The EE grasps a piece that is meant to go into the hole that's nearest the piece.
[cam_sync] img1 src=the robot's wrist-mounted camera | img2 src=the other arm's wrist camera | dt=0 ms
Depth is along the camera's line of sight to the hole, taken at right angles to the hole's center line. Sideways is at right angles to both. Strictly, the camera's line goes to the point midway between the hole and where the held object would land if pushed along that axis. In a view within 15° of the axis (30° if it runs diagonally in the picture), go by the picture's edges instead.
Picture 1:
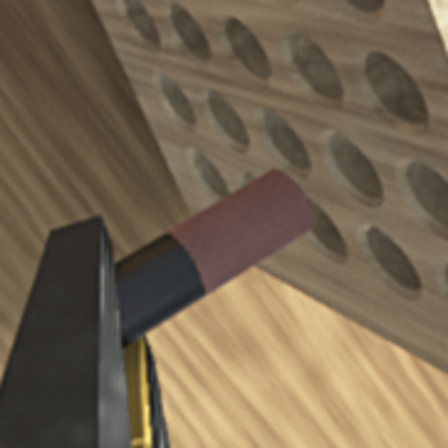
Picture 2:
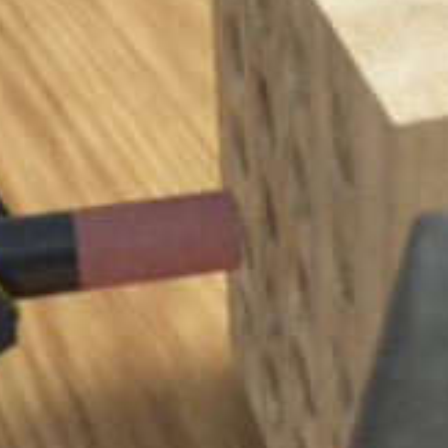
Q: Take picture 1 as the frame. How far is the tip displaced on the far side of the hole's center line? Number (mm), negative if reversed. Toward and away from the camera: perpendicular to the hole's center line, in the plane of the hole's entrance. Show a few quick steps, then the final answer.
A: Picture 1: tip at [291, 199], hole at [350, 169]
Picture 2: tip at [235, 228], hole at [296, 181]
Let g be the gap along the axis, d the offset away from picture 1's camera, and s the offset downward in picture 1
s ≈ -1.6 mm
In picture 1 it looks 9.6 mm out along the axis: 0.9 g + 0.43 d = 9.6
In picture 2 it looks 4.5 mm across the axis (down is positive): 1.0 d + 0.04 s = 4.5
Solving: g = 8.5 mm, d = 4.6 mm
Answer: 4.6

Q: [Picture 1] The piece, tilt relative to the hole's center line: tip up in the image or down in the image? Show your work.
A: Tip at [291, 199]
30 mm back along its center line: [124, 301]
If it were straight, that would be at [132, 318]
The difference has a component of 18.3 px up in the image
At about 7.4 px/mm, that's 18.3 / 7.4 = 2.5 mm
Its tail end leans asin(2.5 / 30) = 5° that way, so its tip points down in the image
Answer: down

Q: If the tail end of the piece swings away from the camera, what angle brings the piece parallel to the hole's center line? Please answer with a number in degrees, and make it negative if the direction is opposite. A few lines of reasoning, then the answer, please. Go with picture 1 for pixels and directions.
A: Tip at [291, 199]
30 mm back along its center line: [124, 301]
If it were straight, that would be at [132, 318]
The difference has a component of 2.3 px closer to the camera
At about 1.65 px/mm, that's 2.3 / 1.65 = 1.4 mm
Its tail end leans asin(1.4 / 30) = 3° that way, so its tip points farther from the camera
Answer: 3

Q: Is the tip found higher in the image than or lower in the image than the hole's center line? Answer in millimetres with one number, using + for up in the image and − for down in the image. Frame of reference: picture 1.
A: 1.6
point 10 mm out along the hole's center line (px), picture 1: [300, 207]
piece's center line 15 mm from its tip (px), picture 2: [117, 244]
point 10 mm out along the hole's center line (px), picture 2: [220, 195]
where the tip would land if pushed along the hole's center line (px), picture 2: [299, 216]
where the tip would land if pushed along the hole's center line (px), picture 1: [333, 167]
